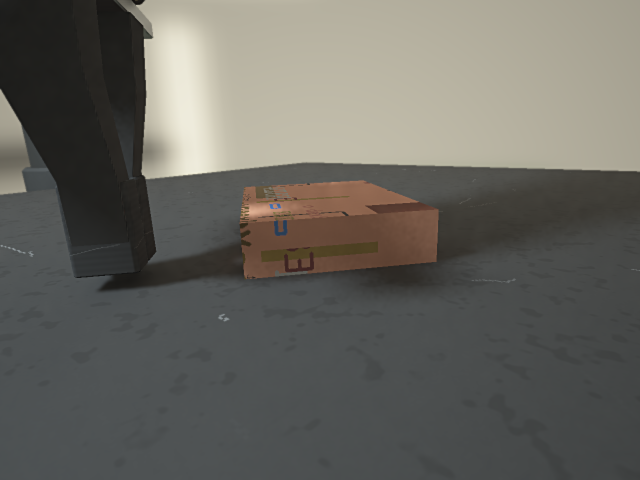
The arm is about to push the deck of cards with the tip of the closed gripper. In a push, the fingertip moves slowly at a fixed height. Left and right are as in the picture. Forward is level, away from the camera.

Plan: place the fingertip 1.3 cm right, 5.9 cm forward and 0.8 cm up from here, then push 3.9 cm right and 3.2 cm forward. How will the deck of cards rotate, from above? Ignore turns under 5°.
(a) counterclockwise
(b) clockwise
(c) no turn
b
